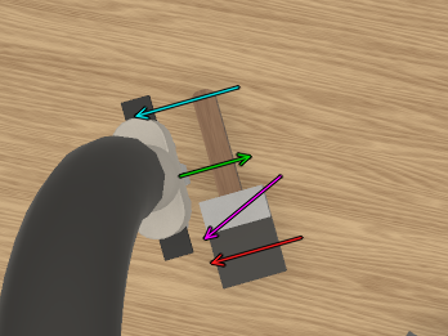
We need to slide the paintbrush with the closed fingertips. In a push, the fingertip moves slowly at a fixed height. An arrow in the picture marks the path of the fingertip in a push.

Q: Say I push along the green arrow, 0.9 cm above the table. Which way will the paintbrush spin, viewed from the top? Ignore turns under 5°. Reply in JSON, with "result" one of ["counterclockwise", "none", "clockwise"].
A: {"result": "clockwise"}
